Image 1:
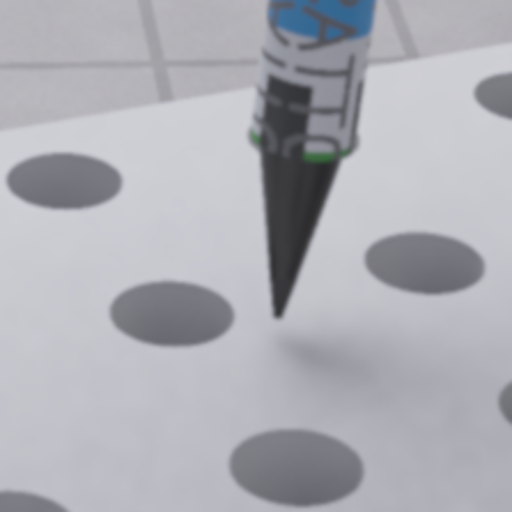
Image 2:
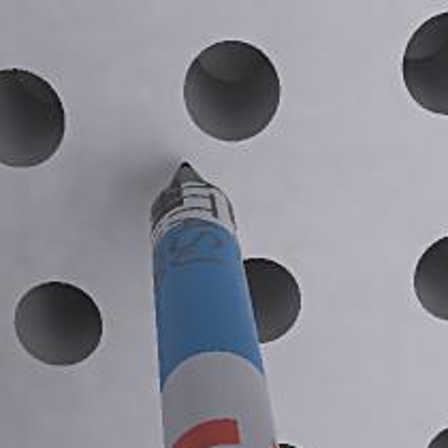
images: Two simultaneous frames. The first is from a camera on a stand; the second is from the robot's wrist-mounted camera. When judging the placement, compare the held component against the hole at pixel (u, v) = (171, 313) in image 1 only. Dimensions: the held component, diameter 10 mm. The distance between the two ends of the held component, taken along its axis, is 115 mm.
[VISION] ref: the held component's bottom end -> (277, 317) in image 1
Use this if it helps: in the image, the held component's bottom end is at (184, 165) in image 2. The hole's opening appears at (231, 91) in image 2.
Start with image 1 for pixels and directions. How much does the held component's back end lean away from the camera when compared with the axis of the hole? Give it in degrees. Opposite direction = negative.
6
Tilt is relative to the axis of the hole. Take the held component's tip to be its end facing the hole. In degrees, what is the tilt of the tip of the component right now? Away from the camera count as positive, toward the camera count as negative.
-6°
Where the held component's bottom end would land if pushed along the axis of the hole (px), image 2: (185, 161)
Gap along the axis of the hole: 2.0 mm
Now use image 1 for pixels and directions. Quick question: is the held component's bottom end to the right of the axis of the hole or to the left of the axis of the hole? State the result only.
Right
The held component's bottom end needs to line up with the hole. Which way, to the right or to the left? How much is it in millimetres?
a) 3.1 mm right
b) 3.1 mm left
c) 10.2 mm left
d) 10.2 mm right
c
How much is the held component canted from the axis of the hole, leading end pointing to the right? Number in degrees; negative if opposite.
-4
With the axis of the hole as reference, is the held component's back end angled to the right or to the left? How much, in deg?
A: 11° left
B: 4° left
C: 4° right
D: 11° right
C
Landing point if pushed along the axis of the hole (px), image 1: (276, 335)
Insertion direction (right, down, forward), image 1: [-0.04, 0.90, 0.43]
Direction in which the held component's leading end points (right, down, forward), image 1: [-0.12, 0.94, 0.33]
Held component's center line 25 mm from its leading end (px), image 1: (312, 73)
